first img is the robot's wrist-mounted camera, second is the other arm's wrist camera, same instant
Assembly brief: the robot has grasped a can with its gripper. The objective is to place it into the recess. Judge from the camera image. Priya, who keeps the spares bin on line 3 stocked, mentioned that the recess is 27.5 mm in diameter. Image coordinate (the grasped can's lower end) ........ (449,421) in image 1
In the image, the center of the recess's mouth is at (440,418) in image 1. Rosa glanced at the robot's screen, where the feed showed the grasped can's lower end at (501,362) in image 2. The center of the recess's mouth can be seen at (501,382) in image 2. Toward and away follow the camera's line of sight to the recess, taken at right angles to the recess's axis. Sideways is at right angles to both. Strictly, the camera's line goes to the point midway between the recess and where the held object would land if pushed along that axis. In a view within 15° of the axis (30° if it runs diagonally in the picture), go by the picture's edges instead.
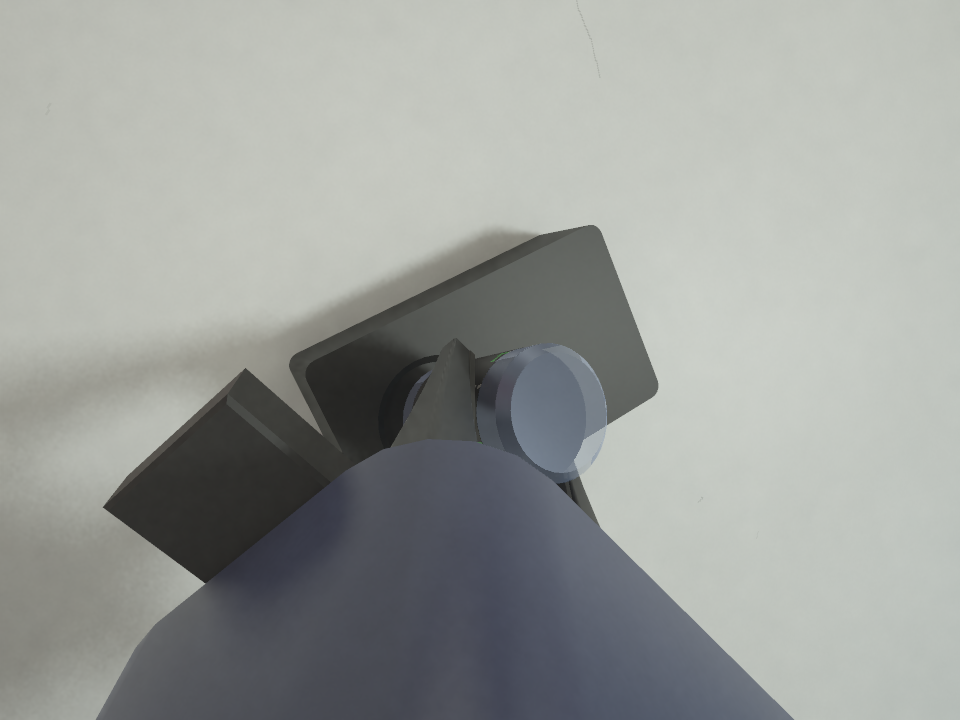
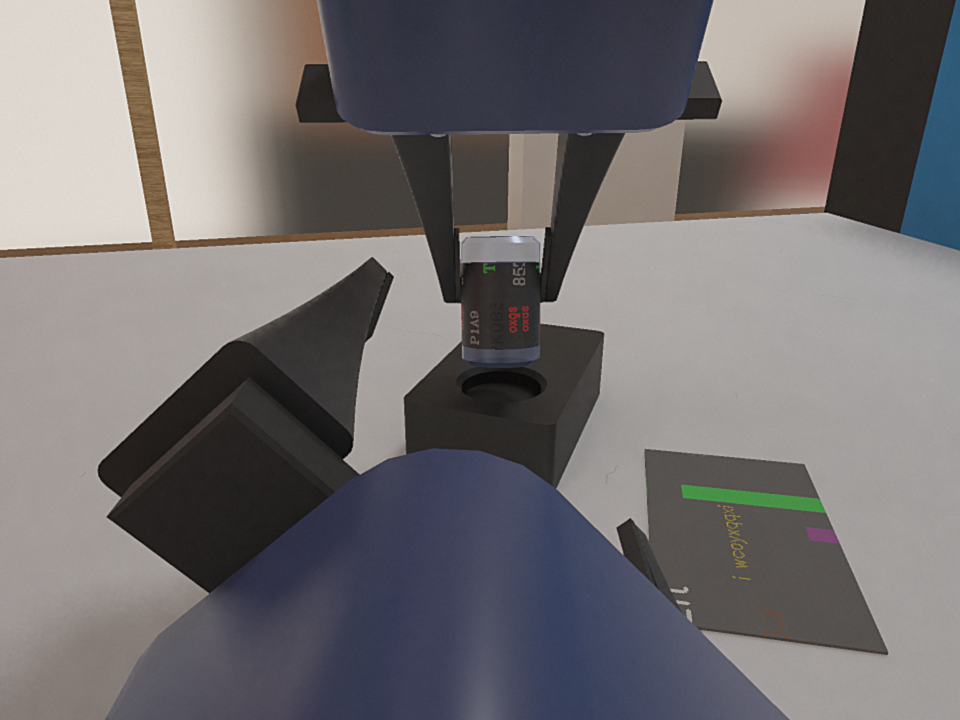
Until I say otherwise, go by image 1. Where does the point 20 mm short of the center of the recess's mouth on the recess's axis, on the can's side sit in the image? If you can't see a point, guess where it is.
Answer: (470,431)
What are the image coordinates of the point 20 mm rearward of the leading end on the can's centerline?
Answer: (495,417)
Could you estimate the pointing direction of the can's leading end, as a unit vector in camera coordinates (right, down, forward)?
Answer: [-0.52, 0.13, 0.84]
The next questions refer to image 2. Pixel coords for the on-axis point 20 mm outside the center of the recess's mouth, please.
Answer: (502,327)
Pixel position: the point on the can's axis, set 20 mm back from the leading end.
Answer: (500,303)
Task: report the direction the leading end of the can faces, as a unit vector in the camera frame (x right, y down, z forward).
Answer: [0.01, 0.99, 0.16]
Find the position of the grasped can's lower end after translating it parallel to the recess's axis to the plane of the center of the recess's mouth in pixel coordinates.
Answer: (500,382)
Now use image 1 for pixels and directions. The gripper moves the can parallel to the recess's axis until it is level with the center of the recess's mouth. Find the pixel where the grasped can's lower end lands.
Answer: (439,417)
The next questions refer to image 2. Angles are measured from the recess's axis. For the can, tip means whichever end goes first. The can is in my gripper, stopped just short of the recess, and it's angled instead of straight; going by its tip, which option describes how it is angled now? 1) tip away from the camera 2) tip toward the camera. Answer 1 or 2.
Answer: 2
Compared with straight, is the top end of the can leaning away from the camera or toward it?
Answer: Away
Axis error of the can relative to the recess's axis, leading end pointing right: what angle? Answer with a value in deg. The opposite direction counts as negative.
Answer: 1.4
